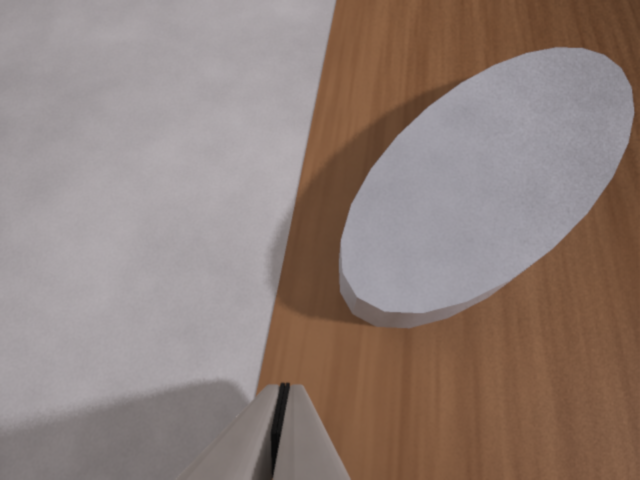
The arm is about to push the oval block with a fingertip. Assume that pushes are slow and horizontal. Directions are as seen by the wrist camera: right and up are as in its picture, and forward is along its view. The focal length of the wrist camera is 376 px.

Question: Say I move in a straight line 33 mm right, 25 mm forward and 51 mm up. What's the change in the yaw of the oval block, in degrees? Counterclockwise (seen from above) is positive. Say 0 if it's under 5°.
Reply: -9
